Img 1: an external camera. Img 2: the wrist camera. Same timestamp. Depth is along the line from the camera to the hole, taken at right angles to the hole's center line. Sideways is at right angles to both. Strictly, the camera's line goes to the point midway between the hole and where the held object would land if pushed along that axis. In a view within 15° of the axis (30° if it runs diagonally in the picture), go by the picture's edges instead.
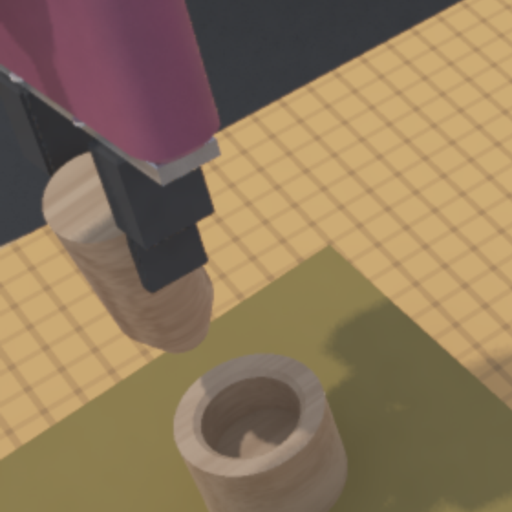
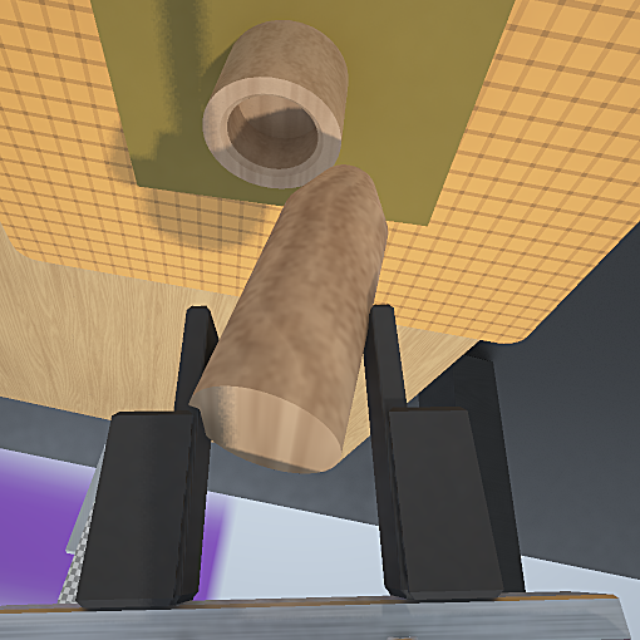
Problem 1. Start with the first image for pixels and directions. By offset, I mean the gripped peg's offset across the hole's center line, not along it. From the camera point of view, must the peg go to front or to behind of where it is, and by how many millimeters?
To front, 25.7 mm
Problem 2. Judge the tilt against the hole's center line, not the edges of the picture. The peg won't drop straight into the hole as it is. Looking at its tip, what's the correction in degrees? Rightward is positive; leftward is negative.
-4°
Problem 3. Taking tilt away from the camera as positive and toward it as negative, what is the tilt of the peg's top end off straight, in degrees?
-10°
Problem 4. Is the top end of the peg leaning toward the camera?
Yes
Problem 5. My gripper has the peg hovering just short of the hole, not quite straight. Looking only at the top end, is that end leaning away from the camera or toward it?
Toward the camera.
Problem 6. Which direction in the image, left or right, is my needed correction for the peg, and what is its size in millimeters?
Right, 8.9 mm
